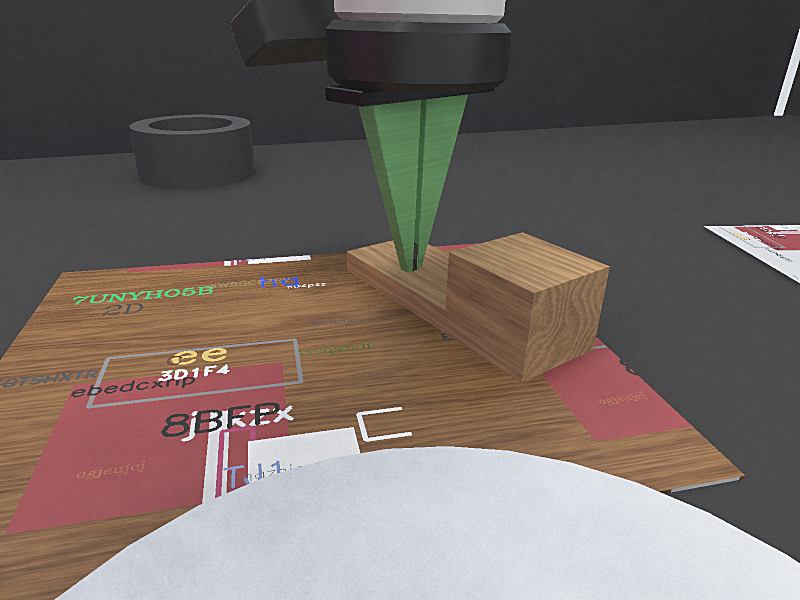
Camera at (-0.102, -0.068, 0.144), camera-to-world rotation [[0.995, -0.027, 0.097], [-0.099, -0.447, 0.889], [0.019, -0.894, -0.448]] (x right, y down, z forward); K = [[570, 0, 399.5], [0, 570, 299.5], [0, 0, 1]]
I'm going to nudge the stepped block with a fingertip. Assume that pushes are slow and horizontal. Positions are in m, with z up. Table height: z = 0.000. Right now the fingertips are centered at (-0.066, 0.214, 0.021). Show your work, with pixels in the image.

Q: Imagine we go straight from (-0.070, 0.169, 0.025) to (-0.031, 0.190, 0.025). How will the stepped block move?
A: Center of mass: (485, 292)
Path: (412, 299) to (484, 278)
The line of the push goes through the center of mass.
That leaves almost no lever to turn it.
Answer: It slides along with almost no turn.
